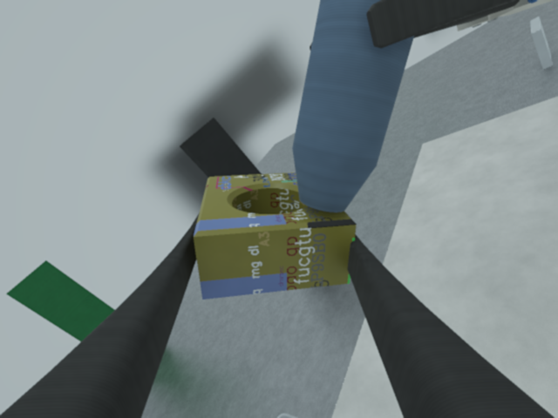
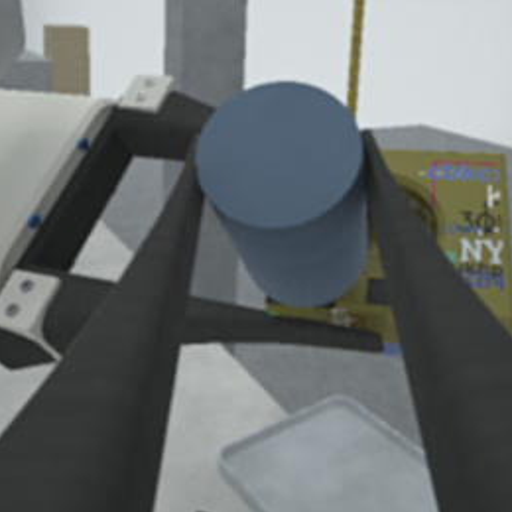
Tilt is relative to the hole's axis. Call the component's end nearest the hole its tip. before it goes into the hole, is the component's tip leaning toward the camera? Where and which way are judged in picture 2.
no
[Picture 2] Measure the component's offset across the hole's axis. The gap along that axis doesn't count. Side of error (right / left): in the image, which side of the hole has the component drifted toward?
Left
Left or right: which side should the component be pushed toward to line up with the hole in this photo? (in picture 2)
right
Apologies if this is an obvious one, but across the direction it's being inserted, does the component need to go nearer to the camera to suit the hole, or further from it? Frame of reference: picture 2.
further
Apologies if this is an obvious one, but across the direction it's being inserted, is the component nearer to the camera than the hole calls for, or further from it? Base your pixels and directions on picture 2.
nearer
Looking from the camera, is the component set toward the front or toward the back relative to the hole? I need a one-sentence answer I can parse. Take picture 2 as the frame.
It is set toward the front.
